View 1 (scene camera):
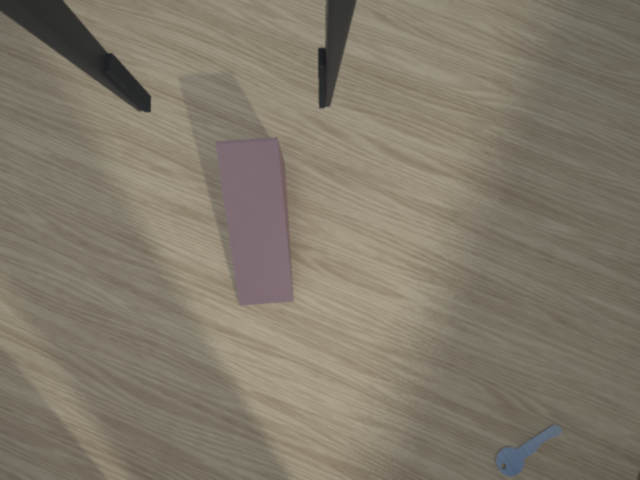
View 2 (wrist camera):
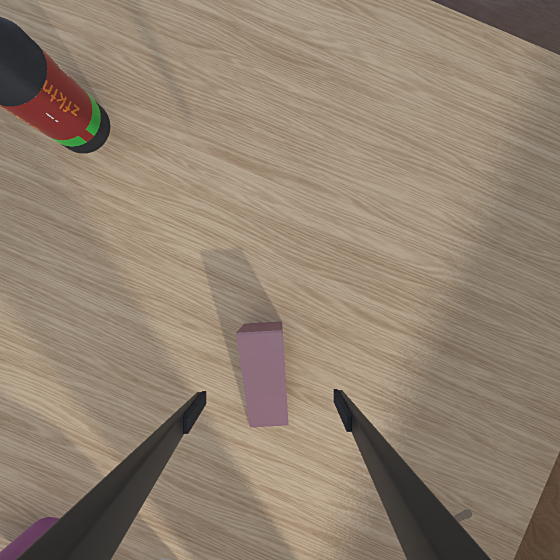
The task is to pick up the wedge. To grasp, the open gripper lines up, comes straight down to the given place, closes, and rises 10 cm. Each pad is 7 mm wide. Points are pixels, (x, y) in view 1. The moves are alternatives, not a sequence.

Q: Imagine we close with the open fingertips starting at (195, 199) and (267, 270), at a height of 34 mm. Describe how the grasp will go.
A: The fingers miss it, and close on air.

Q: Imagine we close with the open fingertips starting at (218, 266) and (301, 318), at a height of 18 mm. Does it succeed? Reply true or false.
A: false

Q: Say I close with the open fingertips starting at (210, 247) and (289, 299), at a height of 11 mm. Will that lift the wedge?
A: No

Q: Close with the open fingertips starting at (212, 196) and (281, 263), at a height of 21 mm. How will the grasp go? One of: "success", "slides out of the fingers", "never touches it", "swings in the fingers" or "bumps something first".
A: slides out of the fingers

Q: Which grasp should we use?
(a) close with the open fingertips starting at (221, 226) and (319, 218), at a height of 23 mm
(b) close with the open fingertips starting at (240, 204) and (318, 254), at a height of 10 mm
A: (a)

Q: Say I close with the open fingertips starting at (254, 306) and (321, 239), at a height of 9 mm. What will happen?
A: It slips out of the fingers as they lift.

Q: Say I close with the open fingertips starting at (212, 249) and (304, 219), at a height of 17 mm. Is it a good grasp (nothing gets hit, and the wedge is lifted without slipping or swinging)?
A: Yes.

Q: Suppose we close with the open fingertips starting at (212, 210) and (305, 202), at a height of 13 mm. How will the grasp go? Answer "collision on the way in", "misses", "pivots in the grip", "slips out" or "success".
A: success

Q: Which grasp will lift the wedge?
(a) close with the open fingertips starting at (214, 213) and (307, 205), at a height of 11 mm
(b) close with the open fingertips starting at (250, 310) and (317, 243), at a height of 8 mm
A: (a)

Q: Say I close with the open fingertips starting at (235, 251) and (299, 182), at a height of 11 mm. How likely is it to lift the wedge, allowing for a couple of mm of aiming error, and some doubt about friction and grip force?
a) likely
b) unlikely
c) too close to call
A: c
